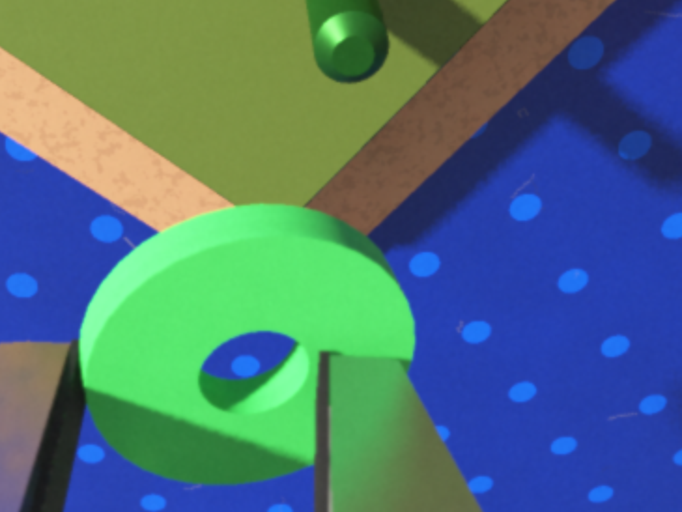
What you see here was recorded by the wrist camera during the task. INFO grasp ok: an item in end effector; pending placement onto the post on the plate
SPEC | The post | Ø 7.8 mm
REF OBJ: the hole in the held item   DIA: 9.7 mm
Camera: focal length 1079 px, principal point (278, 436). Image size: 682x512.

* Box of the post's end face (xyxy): [332, 35, 374, 76]
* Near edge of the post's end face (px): (351, 36)
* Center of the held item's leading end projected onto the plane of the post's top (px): (235, 153)
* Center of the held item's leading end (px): (243, 339)
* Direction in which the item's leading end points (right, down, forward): [-0.22, -0.72, 0.66]
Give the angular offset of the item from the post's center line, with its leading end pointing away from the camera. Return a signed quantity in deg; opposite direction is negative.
-3
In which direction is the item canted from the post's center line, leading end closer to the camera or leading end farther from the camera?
Closer
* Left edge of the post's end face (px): (332, 59)
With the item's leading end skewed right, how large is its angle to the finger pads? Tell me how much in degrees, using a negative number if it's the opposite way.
-15
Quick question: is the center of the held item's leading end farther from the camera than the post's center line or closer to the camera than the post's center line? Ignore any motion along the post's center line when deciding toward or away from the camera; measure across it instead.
Farther
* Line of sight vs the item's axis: 43°
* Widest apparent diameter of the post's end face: 43 px
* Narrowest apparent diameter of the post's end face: 39 px
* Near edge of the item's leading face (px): (219, 207)
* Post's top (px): (353, 56)
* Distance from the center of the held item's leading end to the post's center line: 16 mm
